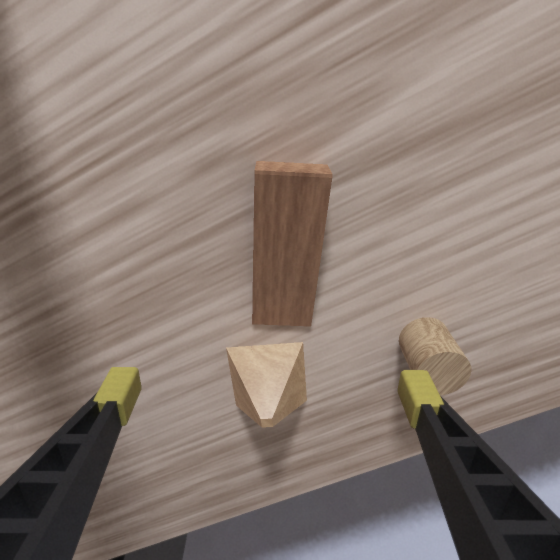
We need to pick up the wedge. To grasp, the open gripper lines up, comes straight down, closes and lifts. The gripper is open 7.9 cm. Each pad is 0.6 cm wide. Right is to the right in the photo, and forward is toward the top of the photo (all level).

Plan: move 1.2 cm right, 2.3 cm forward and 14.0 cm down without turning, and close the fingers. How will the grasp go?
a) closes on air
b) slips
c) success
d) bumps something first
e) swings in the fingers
c

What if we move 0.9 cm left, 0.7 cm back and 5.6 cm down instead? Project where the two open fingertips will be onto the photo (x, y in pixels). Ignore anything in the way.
[159, 304] and [341, 307]

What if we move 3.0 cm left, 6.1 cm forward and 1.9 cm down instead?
[19, 161] and [302, 167]

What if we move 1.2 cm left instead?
[101, 378] and [359, 381]
